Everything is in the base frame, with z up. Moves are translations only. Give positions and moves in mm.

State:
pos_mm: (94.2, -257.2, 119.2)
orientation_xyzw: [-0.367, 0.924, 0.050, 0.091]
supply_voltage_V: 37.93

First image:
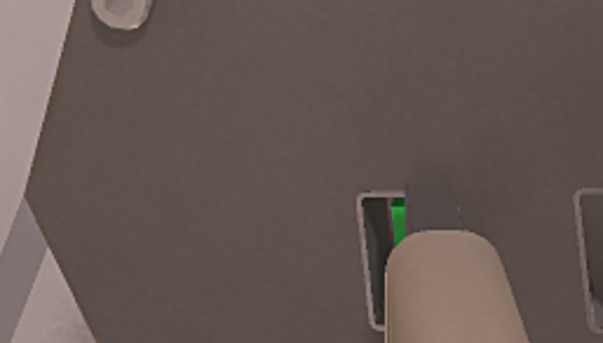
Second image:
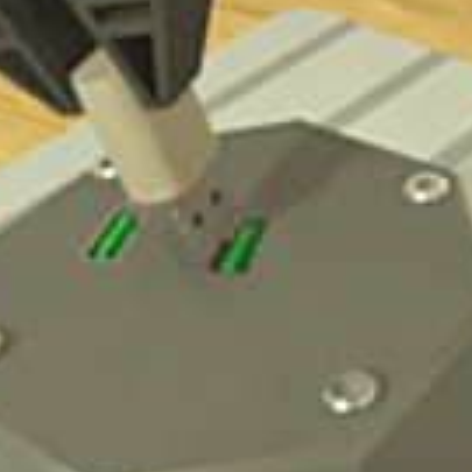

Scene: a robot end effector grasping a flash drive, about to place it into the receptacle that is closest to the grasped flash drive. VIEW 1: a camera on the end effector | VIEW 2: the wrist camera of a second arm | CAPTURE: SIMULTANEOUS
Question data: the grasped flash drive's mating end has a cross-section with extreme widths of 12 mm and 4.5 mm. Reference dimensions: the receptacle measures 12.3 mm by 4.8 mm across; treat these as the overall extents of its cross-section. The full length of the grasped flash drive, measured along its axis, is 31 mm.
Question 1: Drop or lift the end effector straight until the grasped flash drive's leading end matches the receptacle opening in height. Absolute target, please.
(94.2, -257.2, 117.0)
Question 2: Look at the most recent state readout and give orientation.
[-0.367, 0.924, 0.050, 0.091]
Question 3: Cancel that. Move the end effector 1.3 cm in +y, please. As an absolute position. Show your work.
Now at (94.2, -257.2, 119.2)
Move by (0.0, 13.0, 0.0)
x: 94.2 + 0.0 = 94.2
y: -257.2 + 13.0 = -244.2
z: 119.2 + 0.0 = 119.2
Answer: (94.2, -244.2, 119.2)
